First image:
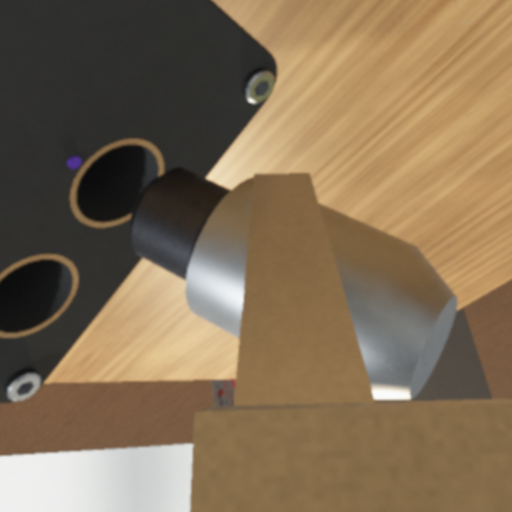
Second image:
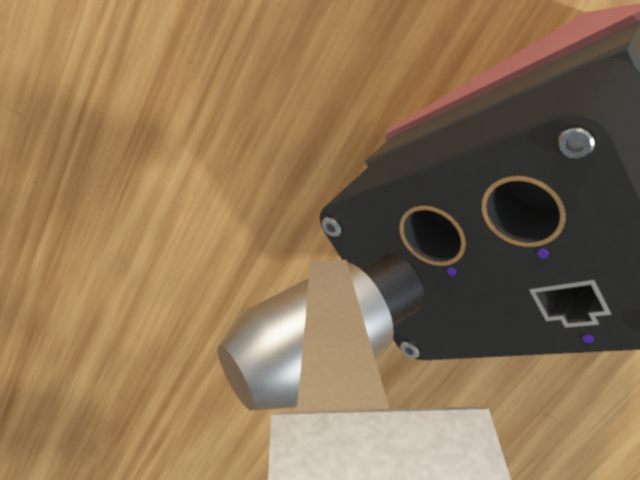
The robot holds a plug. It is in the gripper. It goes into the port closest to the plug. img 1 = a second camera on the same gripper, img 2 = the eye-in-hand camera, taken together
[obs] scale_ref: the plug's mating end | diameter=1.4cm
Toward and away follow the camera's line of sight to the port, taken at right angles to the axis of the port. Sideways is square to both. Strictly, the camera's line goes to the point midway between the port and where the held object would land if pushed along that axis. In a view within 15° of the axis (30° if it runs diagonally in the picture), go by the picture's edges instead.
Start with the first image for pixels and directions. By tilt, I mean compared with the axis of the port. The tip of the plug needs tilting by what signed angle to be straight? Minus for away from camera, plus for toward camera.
-9°

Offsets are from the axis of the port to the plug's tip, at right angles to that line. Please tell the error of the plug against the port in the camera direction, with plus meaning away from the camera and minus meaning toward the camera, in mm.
-3.8 mm

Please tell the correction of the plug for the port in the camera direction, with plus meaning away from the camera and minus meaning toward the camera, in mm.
+3.8 mm

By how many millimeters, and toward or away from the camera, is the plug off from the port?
3.8 mm toward the camera.

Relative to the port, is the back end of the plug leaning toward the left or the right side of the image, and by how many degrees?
Toward the right side, 18 degrees

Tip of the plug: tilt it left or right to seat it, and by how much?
Right by 18°
